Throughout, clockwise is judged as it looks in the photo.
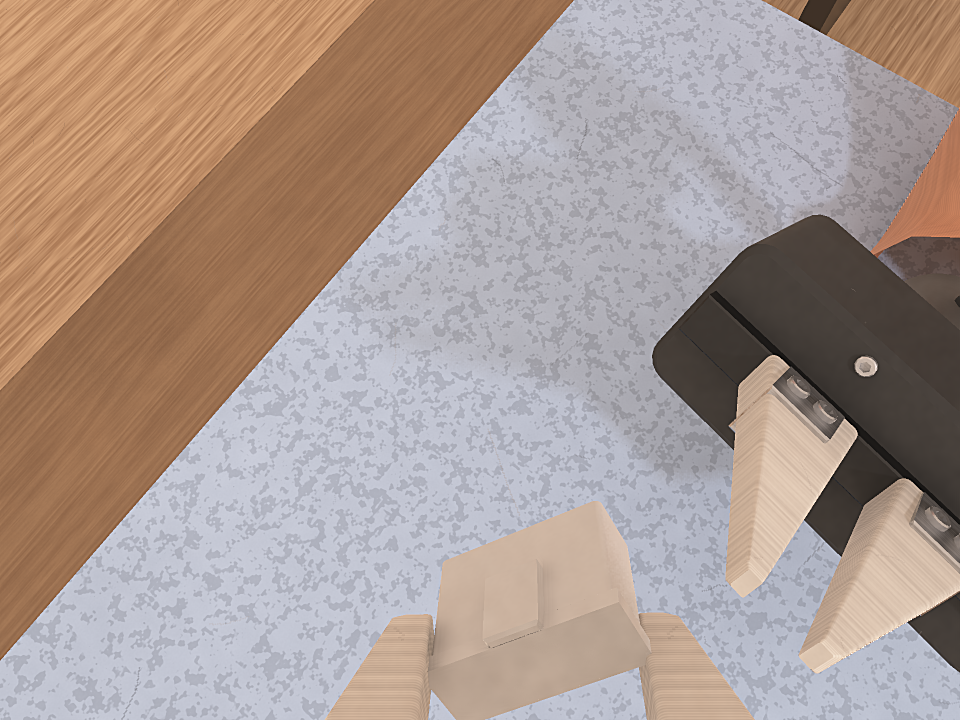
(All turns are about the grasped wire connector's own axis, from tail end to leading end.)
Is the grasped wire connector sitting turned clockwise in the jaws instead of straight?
no
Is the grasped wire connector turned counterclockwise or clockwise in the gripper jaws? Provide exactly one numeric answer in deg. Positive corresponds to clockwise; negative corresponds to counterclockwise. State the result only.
-26
